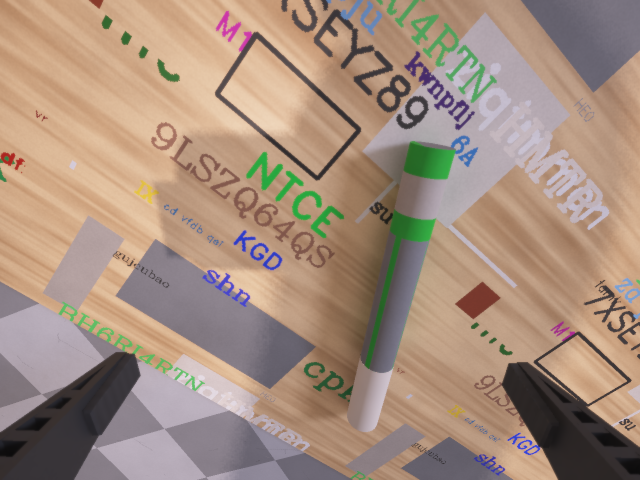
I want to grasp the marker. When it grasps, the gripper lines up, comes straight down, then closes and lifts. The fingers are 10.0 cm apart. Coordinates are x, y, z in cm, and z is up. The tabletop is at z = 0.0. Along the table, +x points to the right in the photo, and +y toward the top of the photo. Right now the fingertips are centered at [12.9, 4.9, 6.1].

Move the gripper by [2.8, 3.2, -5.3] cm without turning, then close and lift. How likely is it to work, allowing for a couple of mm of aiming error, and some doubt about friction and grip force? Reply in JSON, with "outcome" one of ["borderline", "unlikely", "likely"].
{"outcome": "likely"}

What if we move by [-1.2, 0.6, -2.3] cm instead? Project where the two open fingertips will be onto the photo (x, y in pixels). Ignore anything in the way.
[135, 297] and [438, 304]

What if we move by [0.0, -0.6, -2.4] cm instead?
[178, 323] and [465, 330]

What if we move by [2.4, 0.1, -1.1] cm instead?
[233, 337] and [566, 345]
